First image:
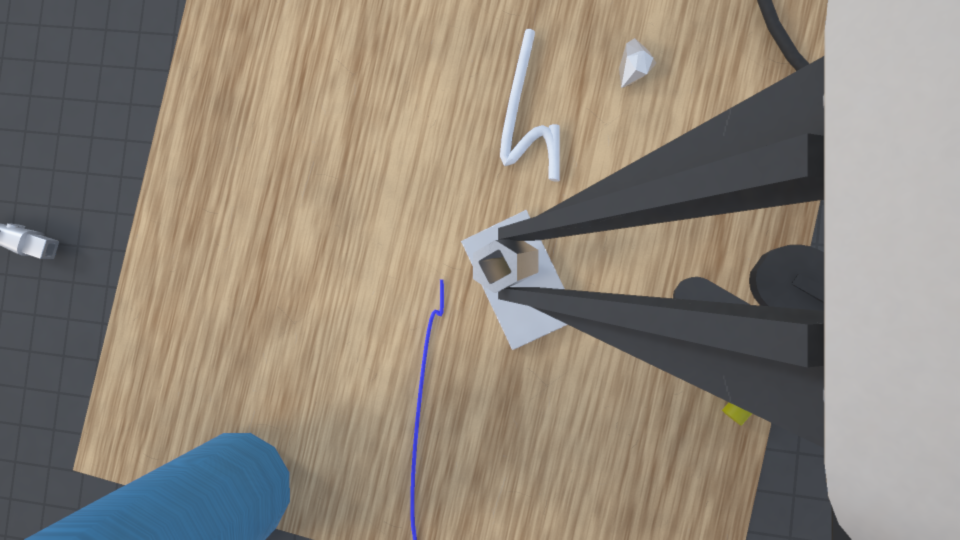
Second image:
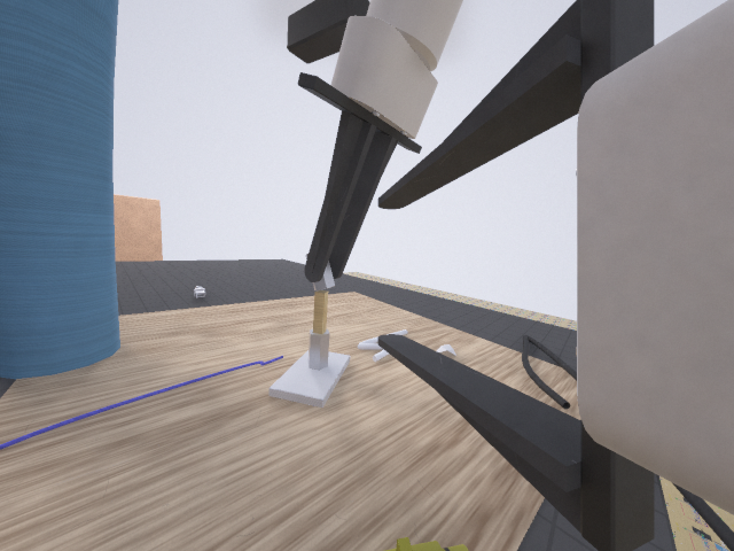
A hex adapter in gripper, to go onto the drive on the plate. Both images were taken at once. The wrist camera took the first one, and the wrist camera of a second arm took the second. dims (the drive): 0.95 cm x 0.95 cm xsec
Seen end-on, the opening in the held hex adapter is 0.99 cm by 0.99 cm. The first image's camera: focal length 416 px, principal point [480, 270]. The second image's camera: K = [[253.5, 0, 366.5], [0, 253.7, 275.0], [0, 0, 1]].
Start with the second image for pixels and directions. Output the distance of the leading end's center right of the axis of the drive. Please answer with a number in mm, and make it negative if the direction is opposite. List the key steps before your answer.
Leading end at [324, 288], drive at [321, 291]
Gap along the axis ≈ 3.2 mm
Pushed straight on, it lands at [324, 291]
Its miss has a component of 3.0 px right
Scale that way ≈ 1.14 px/mm
Offset = 3.0 / 1.14 = 2.6 mm
Answer: 2.6
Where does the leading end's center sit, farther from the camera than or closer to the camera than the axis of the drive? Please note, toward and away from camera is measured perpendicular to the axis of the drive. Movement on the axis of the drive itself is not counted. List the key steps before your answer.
Leading end at [324, 288], drive at [321, 291]
Gap along the axis ≈ 3.2 mm
Pushed straight on, it lands at [324, 291]
Its miss has a component of 0.3 px closer to the camera
Scale that way ≈ 0.26 px/mm
Offset = 0.3 / 0.26 = 1.2 mm
Answer: Closer
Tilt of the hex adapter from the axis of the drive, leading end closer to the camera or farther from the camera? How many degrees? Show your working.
If it were straight, the hex adapter would be seen about 78° from end-on
It's seen about 86° from end-on
Its rear end leans 86 - 78 = 8° farther from the camera, so its leading end points closer to the camera
Answer: Closer, 8°
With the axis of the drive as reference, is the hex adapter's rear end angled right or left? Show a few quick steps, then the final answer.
Leading end at [324, 288]
10 mm back along its center line: [322, 277]
If it were straight, that would be at [325, 277]
The difference has a component of 3.4 px left
At about 1.15 px/mm, that's 3.4 / 1.15 = 3.0 mm
Its rear end leans asin(3.0 / 10) = 17° that way, so its leading end points right
Answer: Left
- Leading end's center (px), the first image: [519, 260]
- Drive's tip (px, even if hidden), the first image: [513, 263]
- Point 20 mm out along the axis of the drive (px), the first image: [514, 261]
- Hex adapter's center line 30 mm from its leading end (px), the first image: [496, 266]
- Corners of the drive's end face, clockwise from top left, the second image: [314, 291], [318, 289], [328, 291], [324, 293]
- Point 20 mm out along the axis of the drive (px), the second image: [322, 269]
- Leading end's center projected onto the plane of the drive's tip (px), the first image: [519, 261]
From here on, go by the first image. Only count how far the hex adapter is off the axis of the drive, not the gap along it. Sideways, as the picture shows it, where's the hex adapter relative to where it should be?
Too far right
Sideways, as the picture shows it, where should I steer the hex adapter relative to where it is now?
Further left
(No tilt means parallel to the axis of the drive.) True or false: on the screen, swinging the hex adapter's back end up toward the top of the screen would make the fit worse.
False
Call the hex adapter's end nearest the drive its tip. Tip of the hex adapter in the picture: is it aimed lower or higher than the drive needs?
higher
